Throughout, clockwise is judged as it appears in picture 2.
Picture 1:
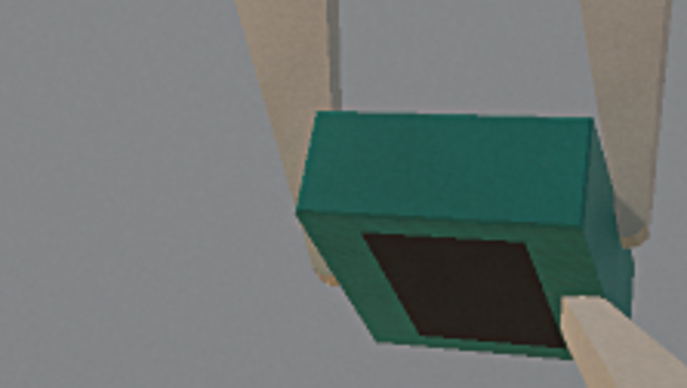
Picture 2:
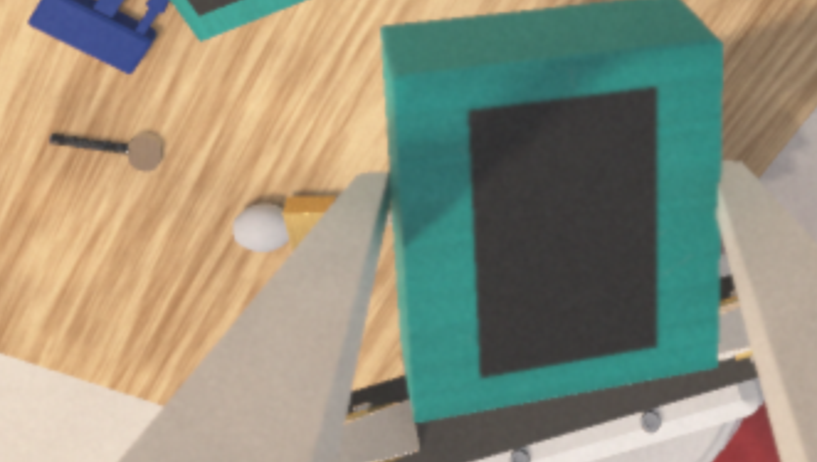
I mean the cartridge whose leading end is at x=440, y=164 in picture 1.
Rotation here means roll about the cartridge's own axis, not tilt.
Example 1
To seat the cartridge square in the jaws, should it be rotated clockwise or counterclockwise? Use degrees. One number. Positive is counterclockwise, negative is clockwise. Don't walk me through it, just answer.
-12
